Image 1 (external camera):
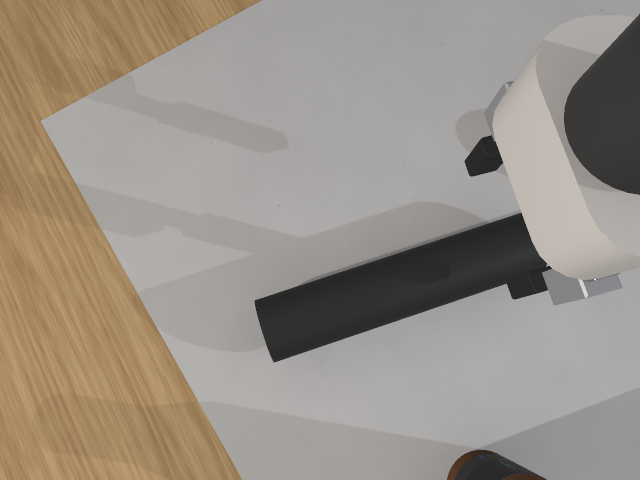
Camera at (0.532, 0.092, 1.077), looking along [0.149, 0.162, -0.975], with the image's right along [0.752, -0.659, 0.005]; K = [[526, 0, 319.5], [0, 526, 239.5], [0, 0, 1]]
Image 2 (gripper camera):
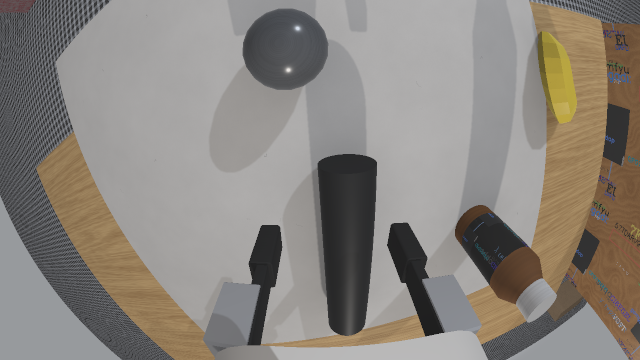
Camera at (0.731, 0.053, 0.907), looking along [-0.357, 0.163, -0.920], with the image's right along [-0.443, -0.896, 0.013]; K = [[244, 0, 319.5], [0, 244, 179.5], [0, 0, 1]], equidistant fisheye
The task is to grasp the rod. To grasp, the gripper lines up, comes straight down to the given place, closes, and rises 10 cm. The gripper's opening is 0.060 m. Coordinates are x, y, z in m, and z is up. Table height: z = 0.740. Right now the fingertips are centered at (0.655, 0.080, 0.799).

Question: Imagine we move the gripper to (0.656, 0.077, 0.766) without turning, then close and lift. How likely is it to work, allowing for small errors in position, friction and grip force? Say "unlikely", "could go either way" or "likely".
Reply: could go either way
